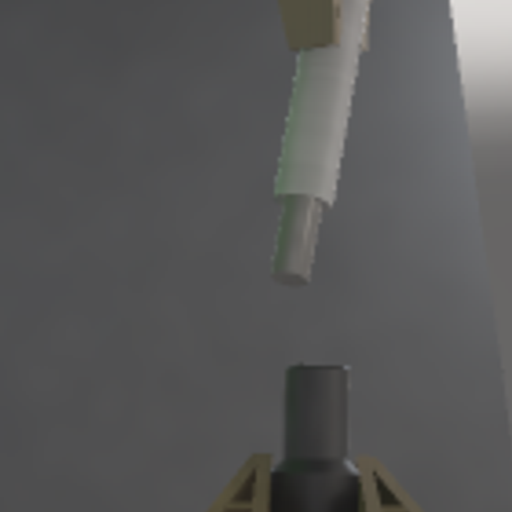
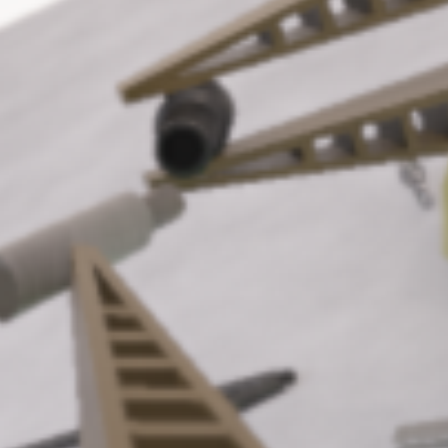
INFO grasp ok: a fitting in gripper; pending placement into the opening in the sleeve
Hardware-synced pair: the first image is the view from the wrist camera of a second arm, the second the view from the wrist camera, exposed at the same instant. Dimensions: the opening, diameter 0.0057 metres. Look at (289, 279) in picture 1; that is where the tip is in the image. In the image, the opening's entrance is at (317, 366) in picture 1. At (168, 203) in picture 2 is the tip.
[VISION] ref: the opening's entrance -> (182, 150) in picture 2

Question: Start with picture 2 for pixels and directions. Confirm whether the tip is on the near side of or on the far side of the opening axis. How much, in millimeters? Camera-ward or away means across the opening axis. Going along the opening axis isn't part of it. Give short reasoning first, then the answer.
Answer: Picture 2: tip at (168, 203), opening at (182, 150)
Picture 1: tip at (289, 279), opening at (317, 366)
Let g be the gap along the axis, d the offset away from picture 2's camera, and s the offset to the right in picture 2
s ≈ 1.0 mm
In picture 2 it looks 6.8 mm out along the axis: 0.26 g + 0.96 d - 0.01 s = 6.8
In picture 1 it looks 10.8 mm out along the axis: 1.0 g - 0.02 d + 0.03 s = 10.8
Solving: g = 10.9 mm, d = 4.2 mm
Answer: far side, 4.2 mm
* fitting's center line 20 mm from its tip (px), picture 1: (314, 136)
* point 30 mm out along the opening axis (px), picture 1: (324, 122)
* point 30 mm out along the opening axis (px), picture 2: (155, 214)
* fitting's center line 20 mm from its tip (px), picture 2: (98, 237)
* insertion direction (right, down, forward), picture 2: [0.23, -0.31, 0.92]
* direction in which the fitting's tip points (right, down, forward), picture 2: [0.52, -0.23, 0.82]
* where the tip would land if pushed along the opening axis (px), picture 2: (178, 180)
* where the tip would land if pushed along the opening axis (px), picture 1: (286, 365)
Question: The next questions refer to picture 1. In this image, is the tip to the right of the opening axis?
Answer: no
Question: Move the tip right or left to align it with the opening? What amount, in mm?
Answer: right, 3.9 mm
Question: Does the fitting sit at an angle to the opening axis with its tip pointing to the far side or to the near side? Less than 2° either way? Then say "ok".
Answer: near side
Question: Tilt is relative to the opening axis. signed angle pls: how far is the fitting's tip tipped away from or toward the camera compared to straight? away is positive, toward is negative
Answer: -16°
